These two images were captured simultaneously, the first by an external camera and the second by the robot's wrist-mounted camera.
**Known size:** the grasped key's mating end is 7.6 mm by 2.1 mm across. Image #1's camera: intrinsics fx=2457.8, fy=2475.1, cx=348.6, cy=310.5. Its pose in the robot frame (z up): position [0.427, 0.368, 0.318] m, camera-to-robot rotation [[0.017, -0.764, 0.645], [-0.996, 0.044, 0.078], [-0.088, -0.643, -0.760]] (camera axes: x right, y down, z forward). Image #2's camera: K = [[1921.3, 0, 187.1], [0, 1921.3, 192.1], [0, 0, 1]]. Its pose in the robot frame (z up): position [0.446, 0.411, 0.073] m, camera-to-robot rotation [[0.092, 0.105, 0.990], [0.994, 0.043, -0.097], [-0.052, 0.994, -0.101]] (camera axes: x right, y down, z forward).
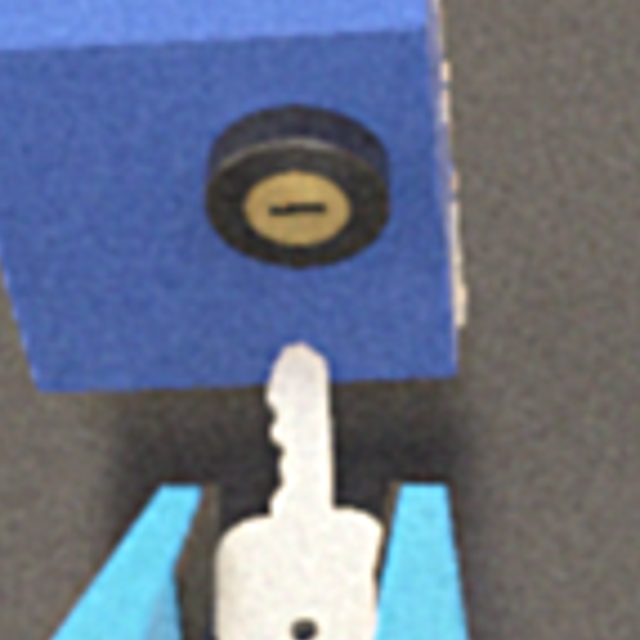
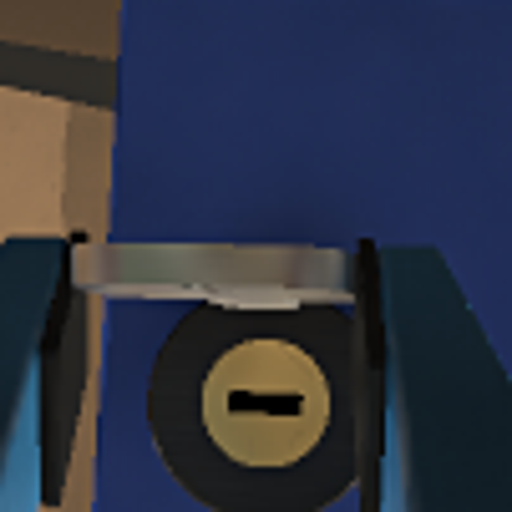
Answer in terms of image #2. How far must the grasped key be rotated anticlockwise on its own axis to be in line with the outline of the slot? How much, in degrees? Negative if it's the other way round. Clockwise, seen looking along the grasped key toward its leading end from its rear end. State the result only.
-1.3

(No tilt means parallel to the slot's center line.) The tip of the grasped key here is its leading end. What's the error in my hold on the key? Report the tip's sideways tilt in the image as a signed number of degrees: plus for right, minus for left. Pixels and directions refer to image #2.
3.2°

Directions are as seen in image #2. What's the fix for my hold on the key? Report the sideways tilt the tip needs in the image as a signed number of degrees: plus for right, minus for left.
-3.2°

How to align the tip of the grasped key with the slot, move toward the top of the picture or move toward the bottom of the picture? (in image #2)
Down

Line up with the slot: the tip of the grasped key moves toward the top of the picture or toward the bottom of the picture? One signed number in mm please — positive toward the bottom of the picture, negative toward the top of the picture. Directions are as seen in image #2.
10
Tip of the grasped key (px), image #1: (296, 351)
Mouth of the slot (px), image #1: (297, 209)
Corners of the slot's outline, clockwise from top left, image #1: (267, 204), (325, 201), (326, 213), (269, 216)
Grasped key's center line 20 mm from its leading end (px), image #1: (299, 470)
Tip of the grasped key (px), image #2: (269, 298)
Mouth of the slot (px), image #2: (265, 403)
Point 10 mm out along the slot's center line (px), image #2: (260, 403)
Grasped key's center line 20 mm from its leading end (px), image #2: (246, 287)
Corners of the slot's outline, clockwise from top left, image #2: (229, 390), (303, 394), (302, 416), (228, 412)
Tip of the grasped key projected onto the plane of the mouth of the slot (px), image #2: (277, 306)
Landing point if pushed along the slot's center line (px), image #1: (299, 260)
